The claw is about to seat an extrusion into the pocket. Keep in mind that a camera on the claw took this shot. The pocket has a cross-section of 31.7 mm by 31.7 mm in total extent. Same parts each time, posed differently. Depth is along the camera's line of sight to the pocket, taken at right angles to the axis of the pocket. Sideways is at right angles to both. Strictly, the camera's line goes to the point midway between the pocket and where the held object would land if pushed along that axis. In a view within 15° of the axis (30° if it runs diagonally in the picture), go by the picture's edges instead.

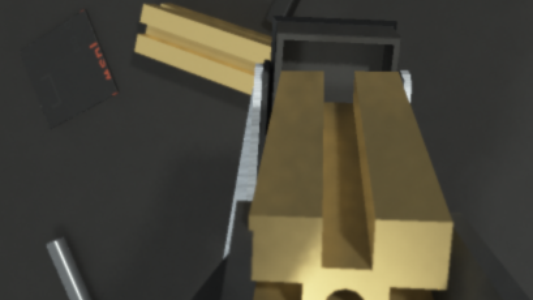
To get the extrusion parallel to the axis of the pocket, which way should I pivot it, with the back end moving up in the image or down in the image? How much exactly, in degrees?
2° up

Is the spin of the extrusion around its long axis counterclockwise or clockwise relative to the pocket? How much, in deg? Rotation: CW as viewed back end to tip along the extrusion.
3° counterclockwise
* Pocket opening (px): (333, 95)
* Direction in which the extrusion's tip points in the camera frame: [0.15, -0.37, 0.92]

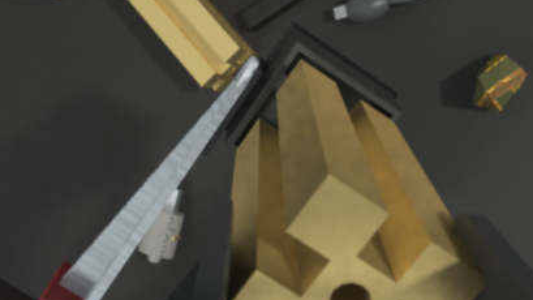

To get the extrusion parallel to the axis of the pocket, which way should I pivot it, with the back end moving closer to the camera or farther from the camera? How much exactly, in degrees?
0°

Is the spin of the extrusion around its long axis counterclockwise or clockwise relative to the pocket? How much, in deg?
0°
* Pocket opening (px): (312, 129)
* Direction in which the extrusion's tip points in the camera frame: [0.08, -0.33, 0.94]

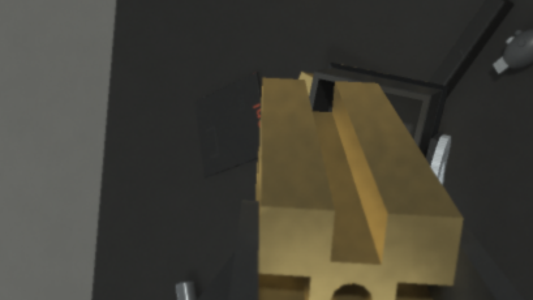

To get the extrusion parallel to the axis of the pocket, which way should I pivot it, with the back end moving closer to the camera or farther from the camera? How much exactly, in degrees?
14° farther

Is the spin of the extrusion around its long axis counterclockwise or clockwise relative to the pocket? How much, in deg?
6° counterclockwise
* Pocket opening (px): (358, 141)
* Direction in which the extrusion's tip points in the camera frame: [0.08, -0.33, 0.94]

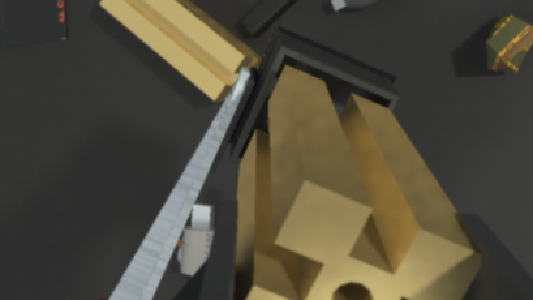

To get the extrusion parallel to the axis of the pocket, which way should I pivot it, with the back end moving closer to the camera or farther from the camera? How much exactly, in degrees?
0°

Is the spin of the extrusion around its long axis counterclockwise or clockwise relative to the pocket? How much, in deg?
0°
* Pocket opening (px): (313, 129)
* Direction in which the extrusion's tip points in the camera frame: [0.07, -0.33, 0.94]

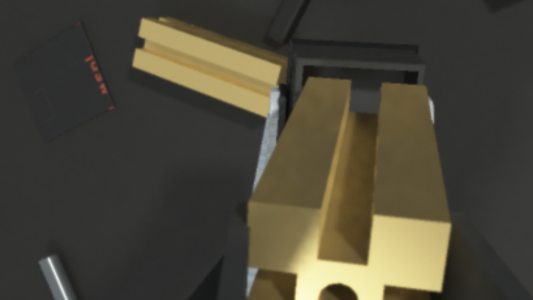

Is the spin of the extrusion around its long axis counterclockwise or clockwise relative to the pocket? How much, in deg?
1° counterclockwise
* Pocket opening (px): (354, 123)
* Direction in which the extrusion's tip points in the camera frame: [0.22, -0.33, 0.92]

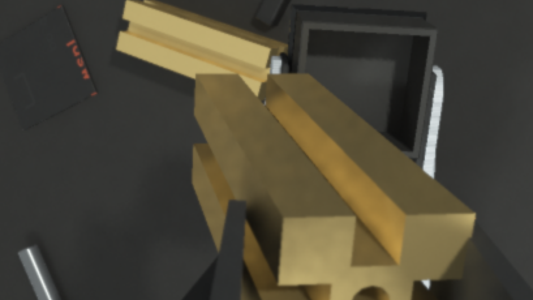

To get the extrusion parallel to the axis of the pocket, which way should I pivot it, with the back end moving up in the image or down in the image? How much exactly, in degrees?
2° up

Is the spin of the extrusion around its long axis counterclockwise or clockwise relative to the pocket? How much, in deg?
1° counterclockwise
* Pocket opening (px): (362, 91)
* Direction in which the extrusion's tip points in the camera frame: [-0.14, -0.36, 0.92]
